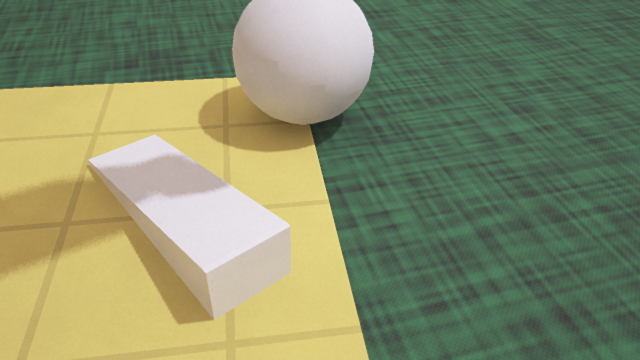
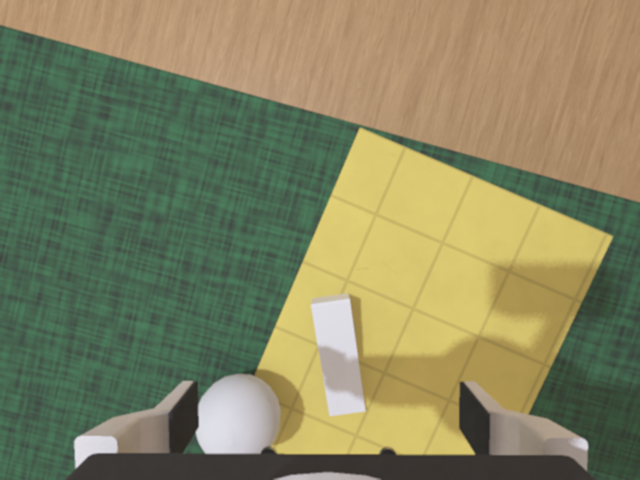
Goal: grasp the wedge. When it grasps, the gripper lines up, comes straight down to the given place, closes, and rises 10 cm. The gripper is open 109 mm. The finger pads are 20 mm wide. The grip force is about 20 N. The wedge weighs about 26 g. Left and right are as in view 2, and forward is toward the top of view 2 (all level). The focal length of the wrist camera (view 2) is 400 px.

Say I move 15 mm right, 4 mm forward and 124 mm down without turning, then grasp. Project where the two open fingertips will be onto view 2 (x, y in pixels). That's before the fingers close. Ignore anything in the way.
[273, 318] and [422, 318]

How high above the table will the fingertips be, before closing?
11 mm

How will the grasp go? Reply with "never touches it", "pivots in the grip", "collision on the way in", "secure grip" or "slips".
secure grip
